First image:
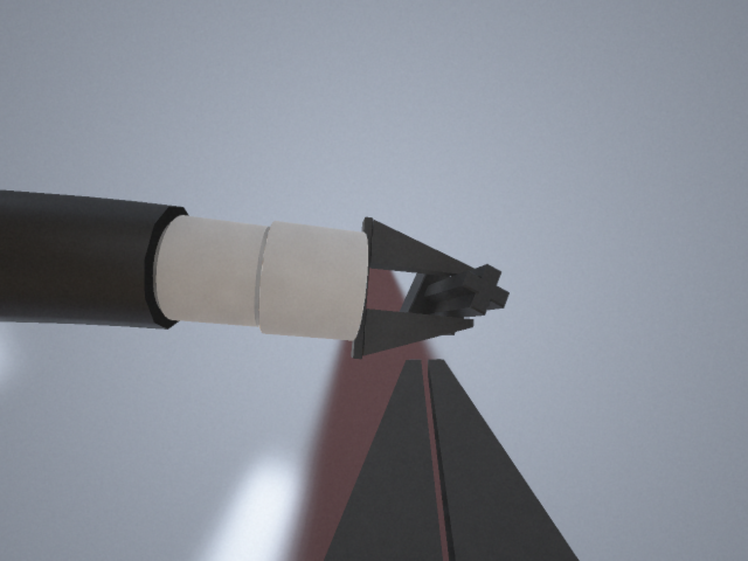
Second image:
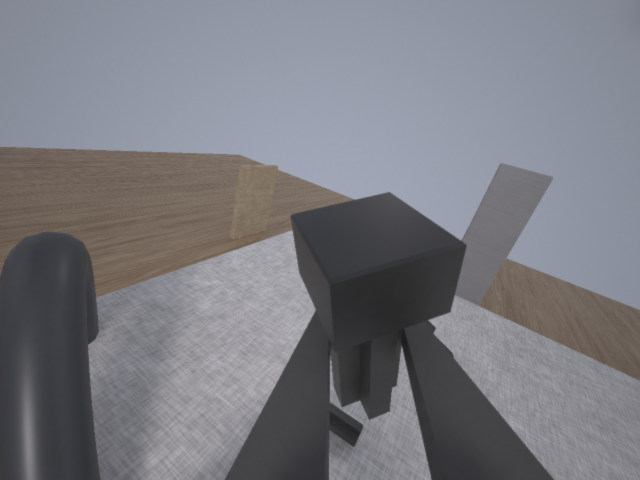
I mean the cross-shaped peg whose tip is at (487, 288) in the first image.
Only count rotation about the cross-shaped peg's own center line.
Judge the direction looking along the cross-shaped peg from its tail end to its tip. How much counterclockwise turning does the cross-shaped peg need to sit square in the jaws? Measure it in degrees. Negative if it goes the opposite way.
-21
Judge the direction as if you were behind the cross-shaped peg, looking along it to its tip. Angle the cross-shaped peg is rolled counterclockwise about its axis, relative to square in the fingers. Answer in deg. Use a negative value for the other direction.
21
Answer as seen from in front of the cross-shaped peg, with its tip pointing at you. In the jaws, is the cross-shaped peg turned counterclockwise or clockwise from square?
clockwise
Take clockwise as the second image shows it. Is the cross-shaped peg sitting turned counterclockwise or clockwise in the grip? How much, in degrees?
counterclockwise, 21 deg
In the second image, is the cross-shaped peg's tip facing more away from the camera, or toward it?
away
